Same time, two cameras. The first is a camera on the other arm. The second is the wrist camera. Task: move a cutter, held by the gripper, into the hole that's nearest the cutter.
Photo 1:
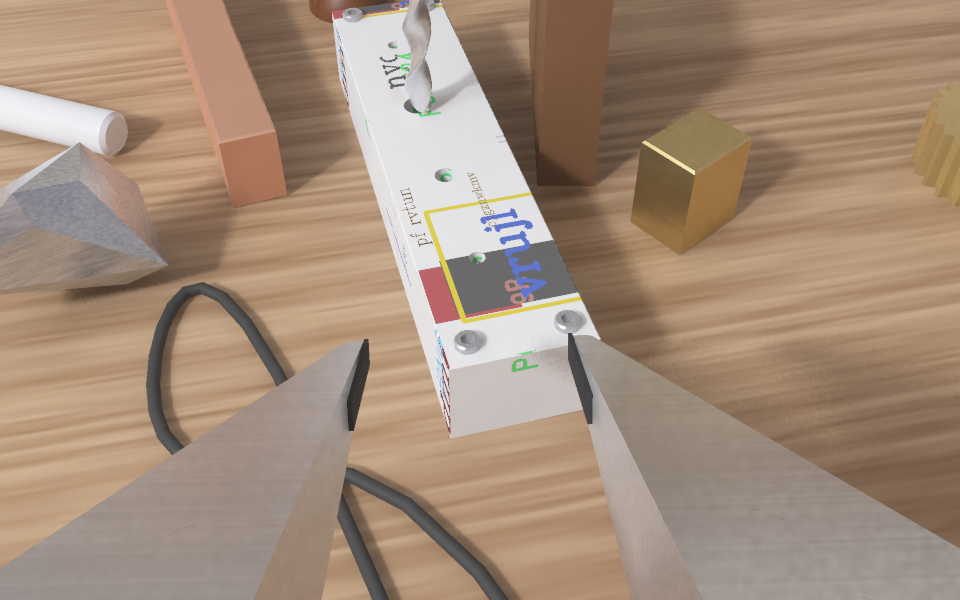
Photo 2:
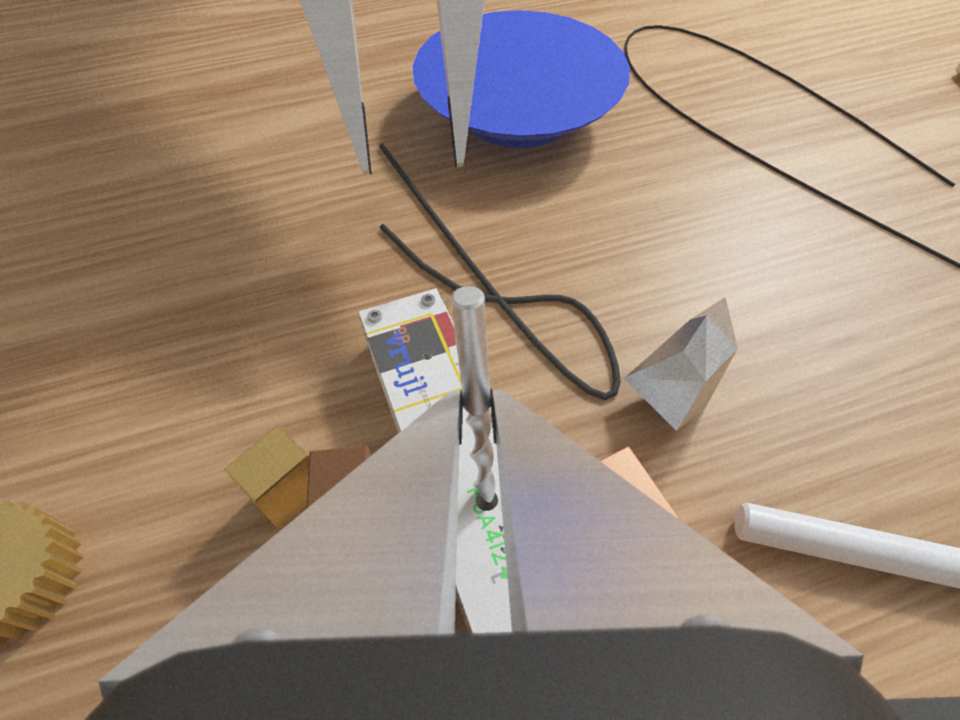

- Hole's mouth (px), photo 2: (486, 500)
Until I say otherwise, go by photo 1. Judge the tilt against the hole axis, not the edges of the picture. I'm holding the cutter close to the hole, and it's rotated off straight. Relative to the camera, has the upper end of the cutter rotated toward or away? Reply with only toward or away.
toward
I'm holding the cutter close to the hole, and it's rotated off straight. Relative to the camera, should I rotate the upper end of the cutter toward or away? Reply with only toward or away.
away
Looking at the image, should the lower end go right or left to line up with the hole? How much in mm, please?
0.2 mm left
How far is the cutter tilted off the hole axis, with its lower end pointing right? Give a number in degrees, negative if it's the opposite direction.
-1
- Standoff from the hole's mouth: 1.6 mm
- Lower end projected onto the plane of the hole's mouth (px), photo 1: (418, 109)
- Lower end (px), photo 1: (418, 104)
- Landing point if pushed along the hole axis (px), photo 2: (485, 495)
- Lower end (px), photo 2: (485, 493)
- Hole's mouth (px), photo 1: (417, 105)
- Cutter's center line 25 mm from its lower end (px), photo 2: (481, 453)
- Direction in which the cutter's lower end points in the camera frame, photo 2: [0.04, 0.63, 0.77]
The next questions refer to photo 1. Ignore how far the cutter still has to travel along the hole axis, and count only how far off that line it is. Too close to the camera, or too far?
Too close.
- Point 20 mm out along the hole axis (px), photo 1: (414, 39)
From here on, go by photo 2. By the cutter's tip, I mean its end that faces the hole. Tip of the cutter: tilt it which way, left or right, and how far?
2° to the left
